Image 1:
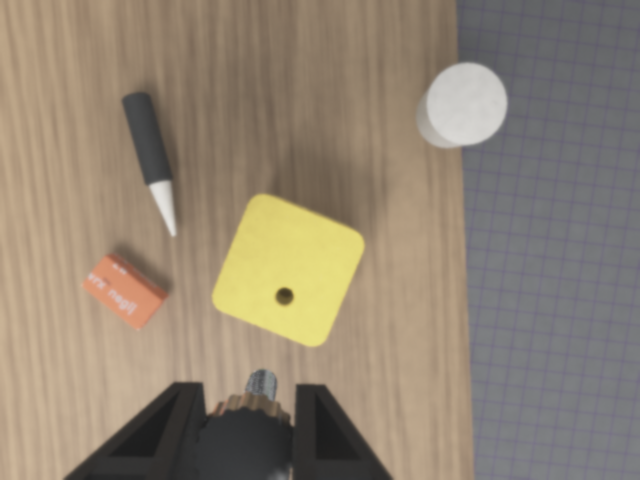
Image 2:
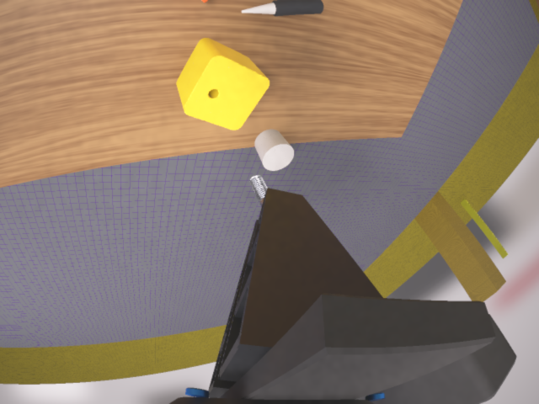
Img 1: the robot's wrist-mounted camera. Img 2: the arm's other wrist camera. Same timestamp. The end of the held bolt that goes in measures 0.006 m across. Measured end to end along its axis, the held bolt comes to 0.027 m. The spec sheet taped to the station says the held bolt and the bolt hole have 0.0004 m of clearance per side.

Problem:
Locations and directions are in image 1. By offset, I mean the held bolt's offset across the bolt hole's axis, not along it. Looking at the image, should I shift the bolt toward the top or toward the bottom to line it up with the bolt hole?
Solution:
Shift it toward the top of the image.

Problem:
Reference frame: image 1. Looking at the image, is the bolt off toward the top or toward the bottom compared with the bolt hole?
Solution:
It's off toward the bottom of the image.
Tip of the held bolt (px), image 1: (262,382)
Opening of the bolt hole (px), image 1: (284,296)
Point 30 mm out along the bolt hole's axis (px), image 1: (279,315)
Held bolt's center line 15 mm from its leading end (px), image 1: (254,416)
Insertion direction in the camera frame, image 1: [-0.01, -0.07, 1.00]
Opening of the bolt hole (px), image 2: (213,94)
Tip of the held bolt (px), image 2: (255,179)
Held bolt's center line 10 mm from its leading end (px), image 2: (263,195)
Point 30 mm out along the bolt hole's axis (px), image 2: (225,117)
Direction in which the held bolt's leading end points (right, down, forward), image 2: [-0.37, -0.72, 0.59]
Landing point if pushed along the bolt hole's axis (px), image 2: (213,94)
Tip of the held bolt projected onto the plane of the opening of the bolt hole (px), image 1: (284,298)

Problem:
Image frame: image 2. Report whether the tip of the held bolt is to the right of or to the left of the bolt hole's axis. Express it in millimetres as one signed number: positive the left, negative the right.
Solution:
0.4

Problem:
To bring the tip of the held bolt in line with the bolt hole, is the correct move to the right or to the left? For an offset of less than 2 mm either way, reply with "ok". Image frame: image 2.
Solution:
ok
